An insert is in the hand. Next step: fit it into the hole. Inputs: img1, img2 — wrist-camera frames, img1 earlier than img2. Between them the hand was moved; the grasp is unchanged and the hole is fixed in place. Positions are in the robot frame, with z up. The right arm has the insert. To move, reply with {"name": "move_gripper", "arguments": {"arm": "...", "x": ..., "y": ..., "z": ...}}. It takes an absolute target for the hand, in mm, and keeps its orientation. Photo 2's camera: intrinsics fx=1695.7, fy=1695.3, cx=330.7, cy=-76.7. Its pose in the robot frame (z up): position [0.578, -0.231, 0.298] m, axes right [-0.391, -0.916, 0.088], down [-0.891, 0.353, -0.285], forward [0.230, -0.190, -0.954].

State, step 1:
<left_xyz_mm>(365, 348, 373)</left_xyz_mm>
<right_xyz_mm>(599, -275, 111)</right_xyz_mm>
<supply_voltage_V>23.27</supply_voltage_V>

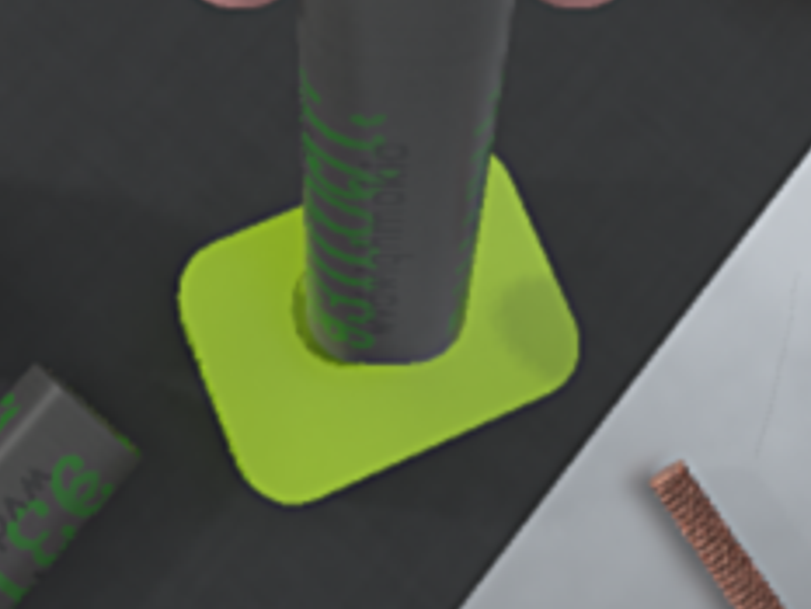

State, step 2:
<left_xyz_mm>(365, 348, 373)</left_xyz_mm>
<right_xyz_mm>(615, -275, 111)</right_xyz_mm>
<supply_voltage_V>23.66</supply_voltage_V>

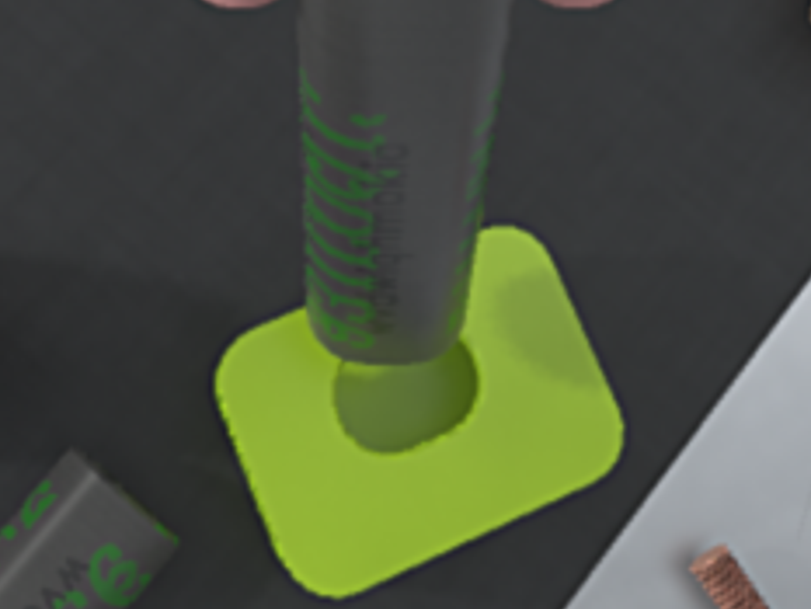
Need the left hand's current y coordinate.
348 mm

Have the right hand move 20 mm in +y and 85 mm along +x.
{"name": "move_gripper", "arguments": {"arm": "right", "x": 700, "y": -255, "z": 111}}
